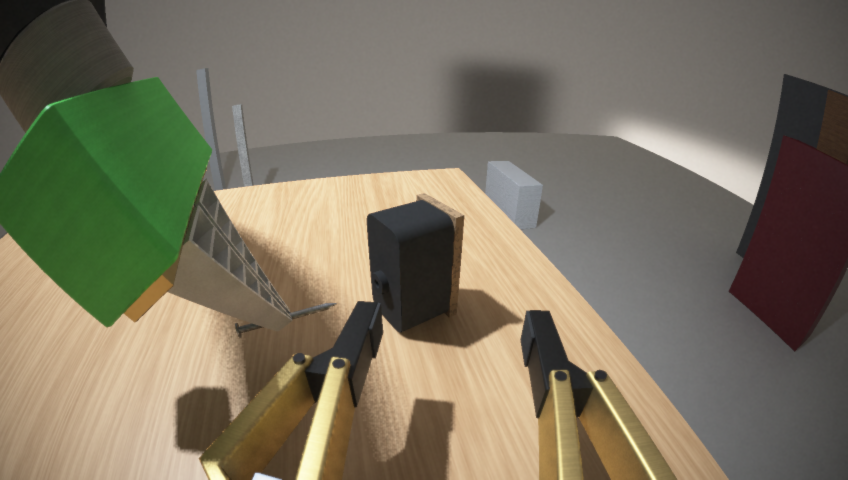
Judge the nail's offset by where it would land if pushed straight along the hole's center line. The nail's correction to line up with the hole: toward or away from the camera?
Toward

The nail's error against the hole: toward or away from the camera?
Away

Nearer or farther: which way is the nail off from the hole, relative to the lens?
Farther

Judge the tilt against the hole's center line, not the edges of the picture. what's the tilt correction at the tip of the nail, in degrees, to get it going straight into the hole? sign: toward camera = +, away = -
-8°

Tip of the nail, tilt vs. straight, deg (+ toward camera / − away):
8°

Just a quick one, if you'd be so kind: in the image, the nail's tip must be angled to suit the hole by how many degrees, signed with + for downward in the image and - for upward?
-4°

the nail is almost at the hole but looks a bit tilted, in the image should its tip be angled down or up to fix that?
its tip should be angled up.

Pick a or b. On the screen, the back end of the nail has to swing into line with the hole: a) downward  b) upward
a

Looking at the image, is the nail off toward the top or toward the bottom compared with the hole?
It's off toward the bottom of the image.

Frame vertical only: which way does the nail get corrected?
Toward the top

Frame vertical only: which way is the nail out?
Toward the bottom
